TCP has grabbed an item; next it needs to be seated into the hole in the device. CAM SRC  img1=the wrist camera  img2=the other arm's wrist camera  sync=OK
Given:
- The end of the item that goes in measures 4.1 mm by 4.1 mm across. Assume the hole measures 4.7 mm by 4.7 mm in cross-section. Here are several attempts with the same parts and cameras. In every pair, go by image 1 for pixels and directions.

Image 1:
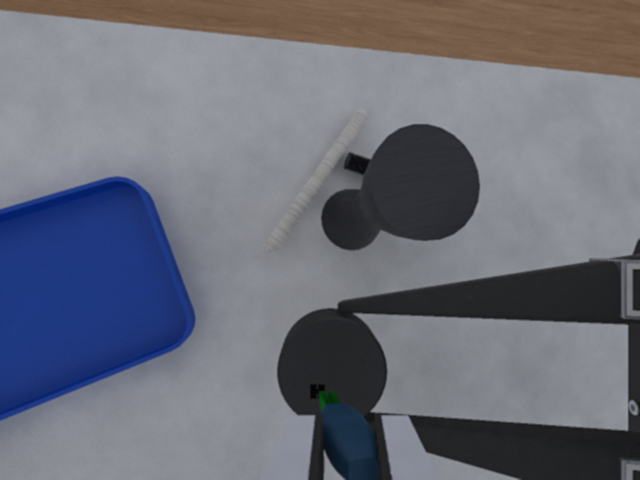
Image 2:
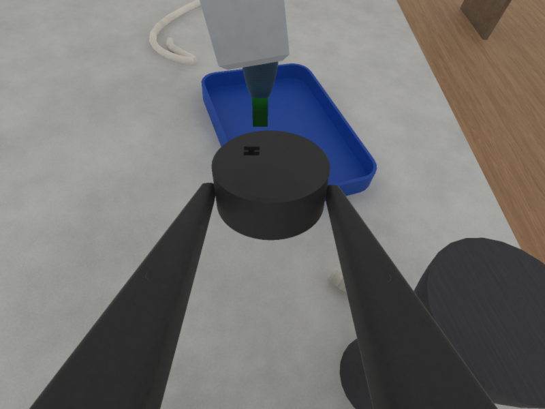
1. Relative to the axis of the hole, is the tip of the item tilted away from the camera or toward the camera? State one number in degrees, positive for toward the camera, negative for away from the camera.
0

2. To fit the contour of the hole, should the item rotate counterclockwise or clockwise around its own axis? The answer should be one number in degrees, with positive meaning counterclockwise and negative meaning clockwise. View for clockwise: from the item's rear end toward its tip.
-2

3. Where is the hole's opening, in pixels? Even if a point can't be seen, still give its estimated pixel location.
(317, 391)

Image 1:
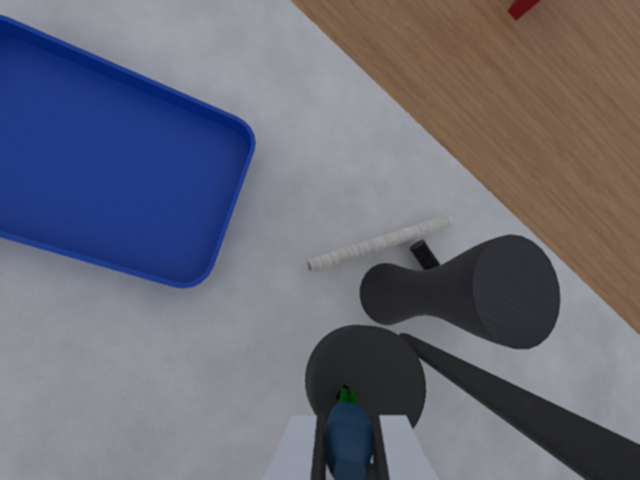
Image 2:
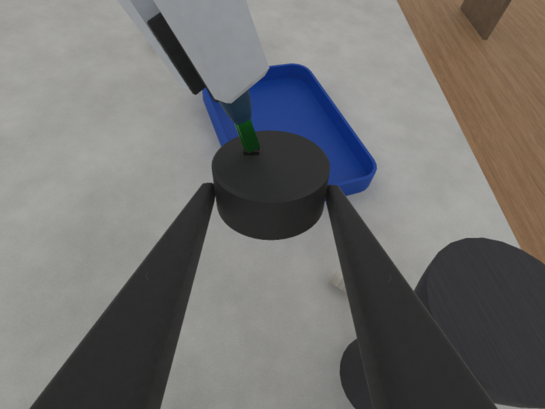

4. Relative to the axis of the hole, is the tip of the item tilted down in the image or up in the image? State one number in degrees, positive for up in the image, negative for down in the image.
11

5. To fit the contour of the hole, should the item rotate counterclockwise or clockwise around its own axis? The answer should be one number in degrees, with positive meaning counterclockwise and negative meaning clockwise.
-26

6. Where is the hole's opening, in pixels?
(346, 395)

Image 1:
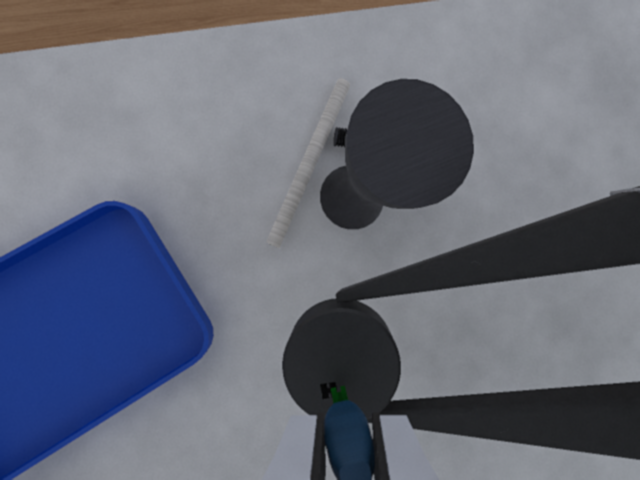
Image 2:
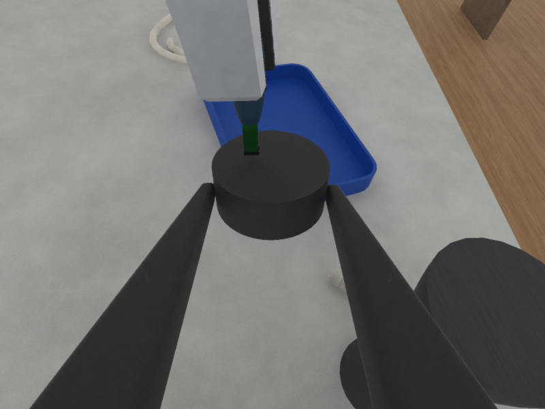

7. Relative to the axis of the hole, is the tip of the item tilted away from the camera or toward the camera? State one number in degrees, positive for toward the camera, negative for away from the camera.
-1

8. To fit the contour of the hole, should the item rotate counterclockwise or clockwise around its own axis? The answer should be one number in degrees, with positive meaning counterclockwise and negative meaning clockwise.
-2

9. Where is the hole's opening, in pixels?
(329, 390)
